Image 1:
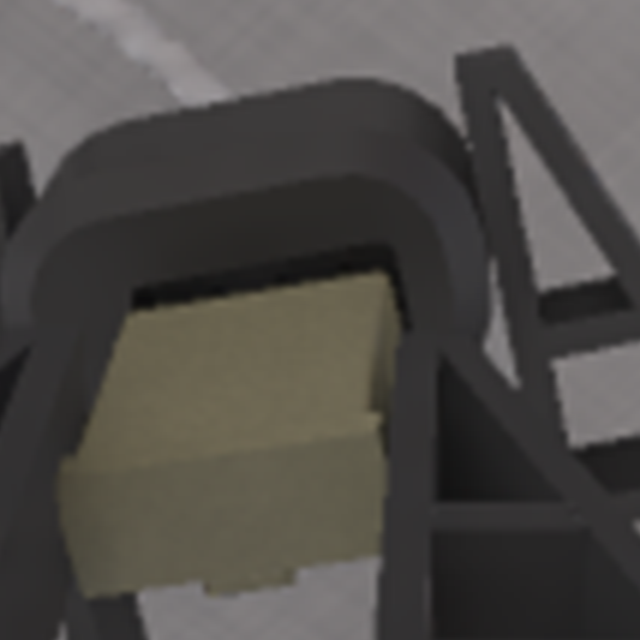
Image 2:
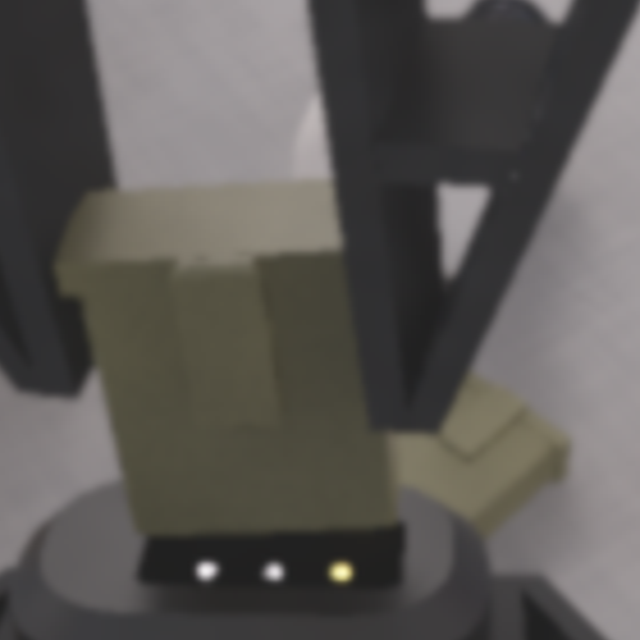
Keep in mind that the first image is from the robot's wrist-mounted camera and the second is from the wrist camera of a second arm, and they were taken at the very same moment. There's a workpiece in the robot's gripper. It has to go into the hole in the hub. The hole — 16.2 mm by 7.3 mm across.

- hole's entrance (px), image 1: (272, 320)
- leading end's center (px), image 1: (267, 342)
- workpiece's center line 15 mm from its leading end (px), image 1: (237, 471)
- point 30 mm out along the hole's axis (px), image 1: (228, 521)
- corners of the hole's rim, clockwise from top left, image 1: (126, 288), (392, 238), (417, 352), (155, 400)
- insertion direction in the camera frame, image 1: [-0.01, -0.15, 0.99]
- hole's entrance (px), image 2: (272, 551)
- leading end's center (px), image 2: (269, 497)
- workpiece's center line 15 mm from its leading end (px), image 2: (234, 290)
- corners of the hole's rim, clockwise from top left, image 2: (150, 515), (407, 518), (404, 588), (132, 584)
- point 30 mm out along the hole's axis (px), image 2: (245, 86)
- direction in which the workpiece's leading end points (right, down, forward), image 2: [0.06, 0.84, 0.54]
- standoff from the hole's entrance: 4.0 mm
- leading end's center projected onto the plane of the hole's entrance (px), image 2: (272, 551)
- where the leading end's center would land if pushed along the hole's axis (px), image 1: (272, 320)
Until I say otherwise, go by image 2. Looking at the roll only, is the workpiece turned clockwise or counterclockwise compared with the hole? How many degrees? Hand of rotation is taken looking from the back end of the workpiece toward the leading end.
0.0°
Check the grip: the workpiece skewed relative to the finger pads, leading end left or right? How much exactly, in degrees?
right, 0.9°
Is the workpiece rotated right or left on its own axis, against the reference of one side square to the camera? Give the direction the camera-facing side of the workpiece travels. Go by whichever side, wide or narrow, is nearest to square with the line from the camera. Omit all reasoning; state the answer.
left
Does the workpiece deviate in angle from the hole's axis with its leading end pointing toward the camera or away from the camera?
away
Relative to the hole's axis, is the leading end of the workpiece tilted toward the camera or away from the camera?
away
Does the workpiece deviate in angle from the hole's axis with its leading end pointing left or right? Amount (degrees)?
right, 4.5°
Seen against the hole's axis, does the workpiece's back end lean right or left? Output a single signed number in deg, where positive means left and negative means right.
4.5
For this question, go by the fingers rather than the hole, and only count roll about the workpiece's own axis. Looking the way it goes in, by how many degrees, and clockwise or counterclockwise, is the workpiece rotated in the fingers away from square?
It's rotated 11.7° counterclockwise away from square.
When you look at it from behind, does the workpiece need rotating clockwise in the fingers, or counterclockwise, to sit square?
clockwise
